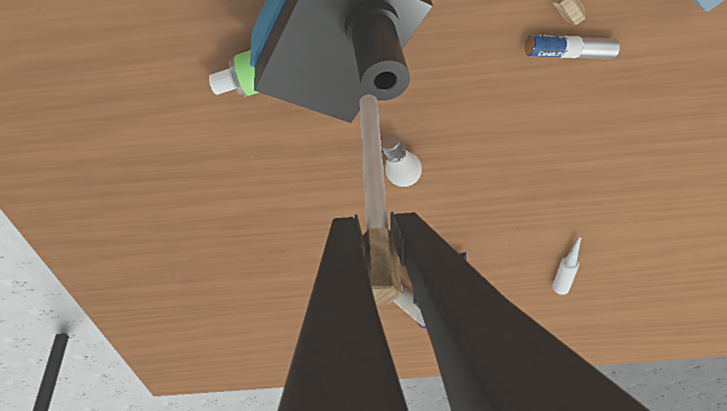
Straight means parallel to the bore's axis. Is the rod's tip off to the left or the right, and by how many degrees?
The right, 4.9°
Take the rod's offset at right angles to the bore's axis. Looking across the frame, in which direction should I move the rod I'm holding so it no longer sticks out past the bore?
To the right.
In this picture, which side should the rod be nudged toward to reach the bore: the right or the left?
It should be nudged toward the right.
